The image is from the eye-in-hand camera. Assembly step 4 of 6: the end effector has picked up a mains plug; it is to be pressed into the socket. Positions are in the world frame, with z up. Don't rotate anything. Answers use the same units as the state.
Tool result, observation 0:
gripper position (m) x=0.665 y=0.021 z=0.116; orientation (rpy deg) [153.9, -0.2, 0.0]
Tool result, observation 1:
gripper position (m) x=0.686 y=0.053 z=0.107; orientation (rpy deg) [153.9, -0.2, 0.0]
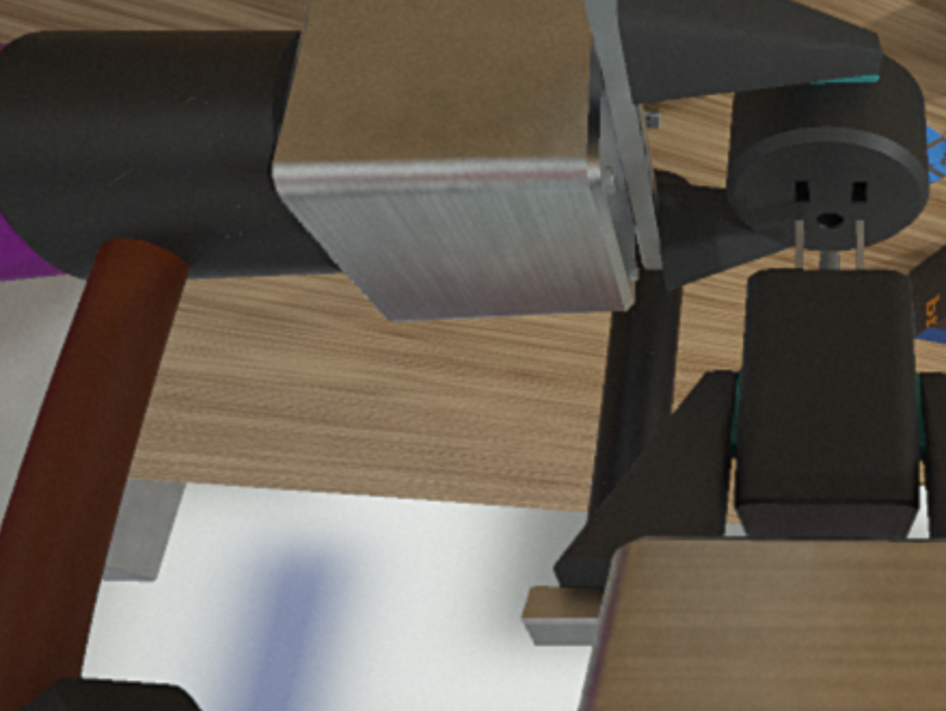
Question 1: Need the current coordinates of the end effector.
x=0.686 y=0.053 z=0.107

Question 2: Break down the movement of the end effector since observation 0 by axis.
x=0.021 y=0.032 z=-0.009

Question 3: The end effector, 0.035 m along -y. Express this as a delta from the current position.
x=0.000 y=-0.035 z=0.000

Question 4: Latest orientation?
[153.9, -0.2, 0.0]
